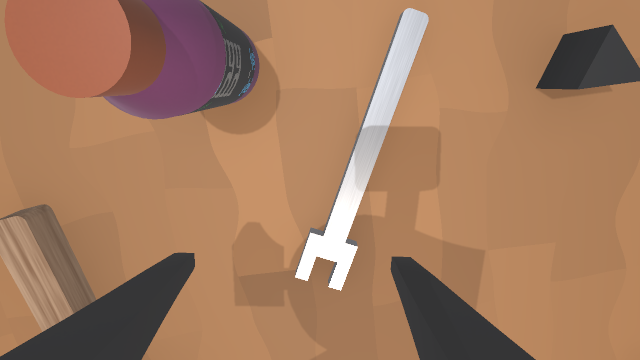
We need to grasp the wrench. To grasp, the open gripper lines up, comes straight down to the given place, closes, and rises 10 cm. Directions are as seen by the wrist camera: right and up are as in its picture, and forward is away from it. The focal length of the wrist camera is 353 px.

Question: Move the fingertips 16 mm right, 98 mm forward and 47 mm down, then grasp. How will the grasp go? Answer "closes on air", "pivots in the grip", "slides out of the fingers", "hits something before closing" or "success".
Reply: closes on air

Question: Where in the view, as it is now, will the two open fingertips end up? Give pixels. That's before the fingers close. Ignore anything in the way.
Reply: (270, 296) and (384, 298)
